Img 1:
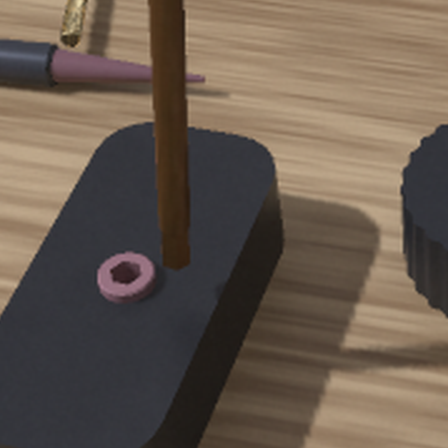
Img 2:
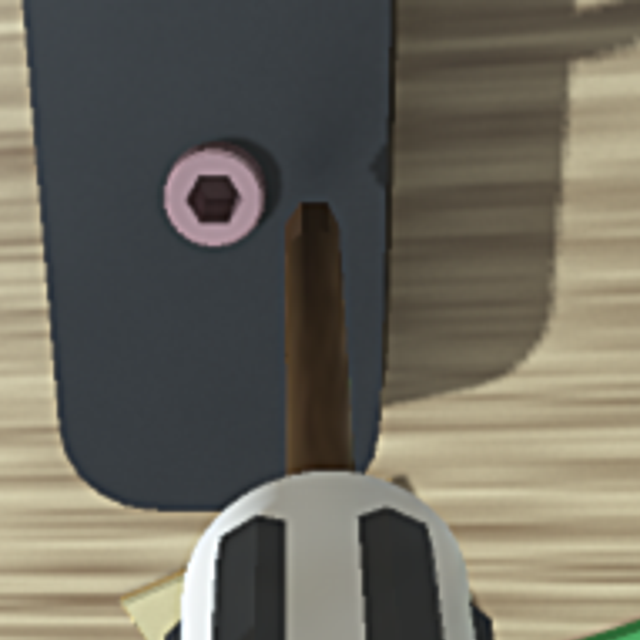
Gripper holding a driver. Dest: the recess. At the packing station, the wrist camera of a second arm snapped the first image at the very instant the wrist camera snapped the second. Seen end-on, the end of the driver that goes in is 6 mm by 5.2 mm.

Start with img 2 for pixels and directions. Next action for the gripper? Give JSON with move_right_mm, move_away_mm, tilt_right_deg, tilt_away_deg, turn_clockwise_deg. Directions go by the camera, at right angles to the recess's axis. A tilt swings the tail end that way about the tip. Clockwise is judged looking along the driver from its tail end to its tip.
{"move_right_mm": -11.4, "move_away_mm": 2.3, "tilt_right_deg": -4, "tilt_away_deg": 5, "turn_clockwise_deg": -5}
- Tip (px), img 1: [176, 261]
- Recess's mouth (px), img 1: [125, 272]
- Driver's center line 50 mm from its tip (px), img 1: [168, 59]
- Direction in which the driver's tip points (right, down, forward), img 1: [-0.08, 0.72, 0.69]
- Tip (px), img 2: [312, 224]
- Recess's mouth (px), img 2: [214, 199]
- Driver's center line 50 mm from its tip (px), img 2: [318, 416]
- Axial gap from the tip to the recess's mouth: 0.007 m
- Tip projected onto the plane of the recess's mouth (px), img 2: [316, 199]
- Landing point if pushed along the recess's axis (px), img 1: [180, 283]
